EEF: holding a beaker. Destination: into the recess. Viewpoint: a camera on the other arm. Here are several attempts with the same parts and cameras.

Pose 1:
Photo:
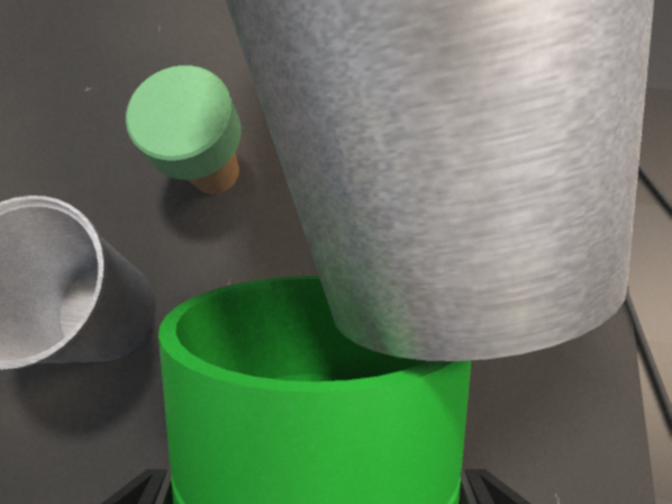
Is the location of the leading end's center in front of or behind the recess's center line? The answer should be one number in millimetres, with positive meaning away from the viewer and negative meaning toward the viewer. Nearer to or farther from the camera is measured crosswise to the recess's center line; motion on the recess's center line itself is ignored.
-2
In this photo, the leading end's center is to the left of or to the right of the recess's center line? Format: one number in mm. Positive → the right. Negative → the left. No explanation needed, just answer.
22
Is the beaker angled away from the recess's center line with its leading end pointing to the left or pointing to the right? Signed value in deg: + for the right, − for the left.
12
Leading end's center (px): (465, 288)
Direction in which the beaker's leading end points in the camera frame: [0.22, 0.93, 0.30]

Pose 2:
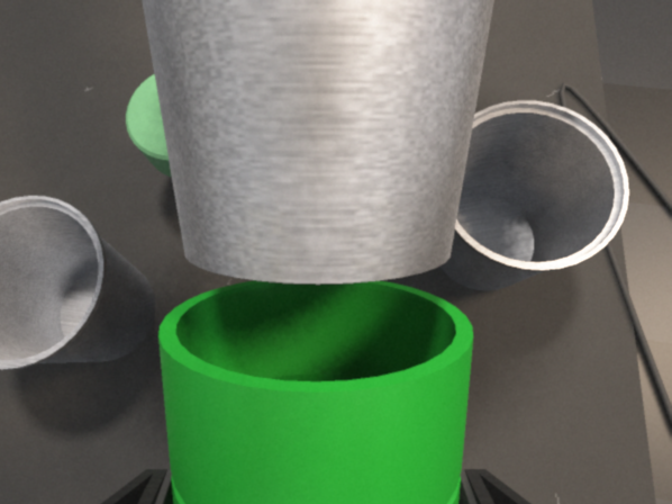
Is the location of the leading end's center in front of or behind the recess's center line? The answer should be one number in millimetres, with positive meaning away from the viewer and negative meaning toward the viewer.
0
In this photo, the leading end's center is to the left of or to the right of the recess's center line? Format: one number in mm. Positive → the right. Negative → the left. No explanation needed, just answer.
0
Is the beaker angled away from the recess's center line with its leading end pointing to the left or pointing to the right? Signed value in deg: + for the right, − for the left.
0
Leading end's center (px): (317, 246)
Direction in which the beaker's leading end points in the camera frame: [0.00, 0.97, 0.26]

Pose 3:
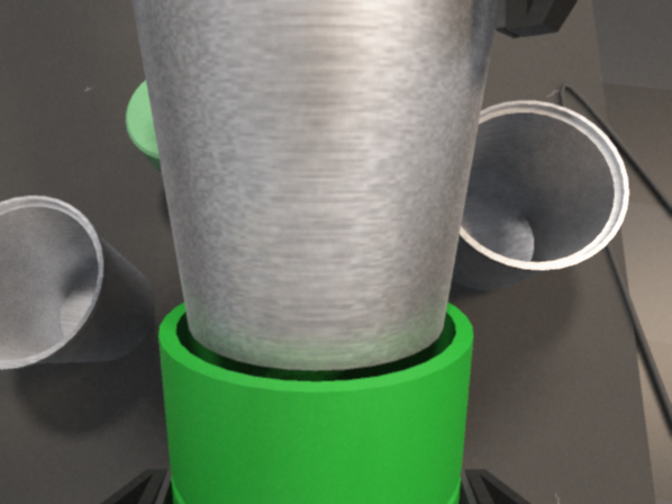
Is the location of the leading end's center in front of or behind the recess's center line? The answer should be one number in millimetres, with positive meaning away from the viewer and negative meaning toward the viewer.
0
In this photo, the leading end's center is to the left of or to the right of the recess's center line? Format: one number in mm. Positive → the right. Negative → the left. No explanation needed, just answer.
0
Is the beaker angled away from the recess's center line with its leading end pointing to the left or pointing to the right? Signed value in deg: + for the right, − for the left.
0
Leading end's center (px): (316, 313)
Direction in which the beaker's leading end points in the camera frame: [0.00, 0.97, 0.25]

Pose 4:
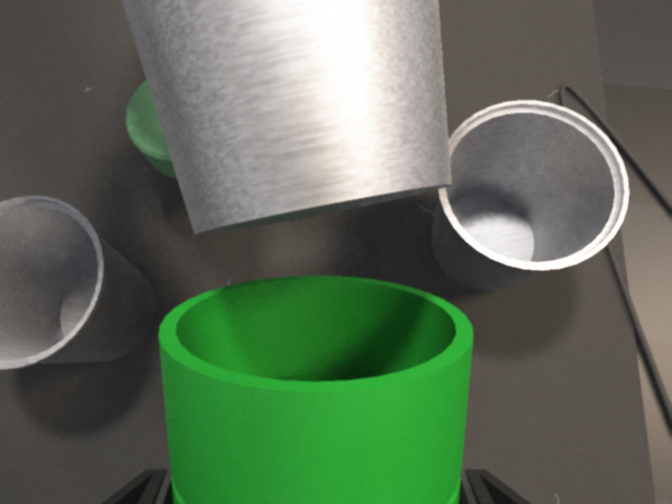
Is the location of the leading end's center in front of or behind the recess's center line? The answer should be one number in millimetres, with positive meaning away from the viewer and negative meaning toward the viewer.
2
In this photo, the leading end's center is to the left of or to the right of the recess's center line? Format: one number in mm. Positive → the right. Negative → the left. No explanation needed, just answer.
1
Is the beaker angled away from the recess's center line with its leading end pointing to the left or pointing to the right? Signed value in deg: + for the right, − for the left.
11
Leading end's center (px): (322, 211)
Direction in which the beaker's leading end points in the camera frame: [0.19, 0.98, 0.08]

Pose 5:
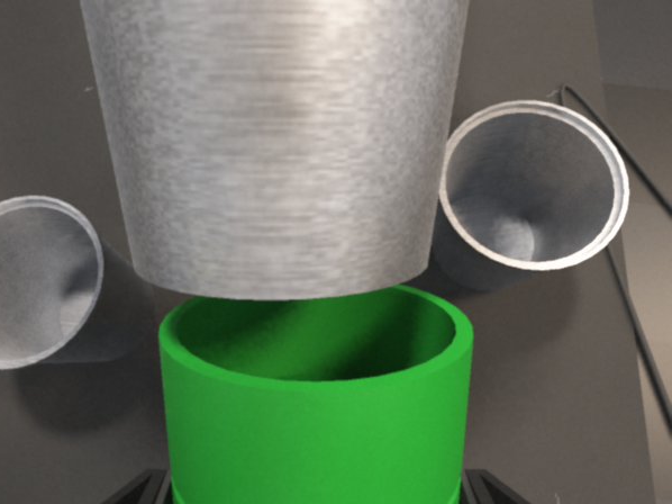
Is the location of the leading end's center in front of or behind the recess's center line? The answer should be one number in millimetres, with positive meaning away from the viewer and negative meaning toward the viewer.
-7
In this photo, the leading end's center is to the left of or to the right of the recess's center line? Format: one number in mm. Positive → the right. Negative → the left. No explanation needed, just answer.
-5
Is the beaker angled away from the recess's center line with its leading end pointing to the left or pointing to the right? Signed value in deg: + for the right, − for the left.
0
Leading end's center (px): (283, 254)
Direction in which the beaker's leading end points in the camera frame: [0.00, 0.97, 0.25]
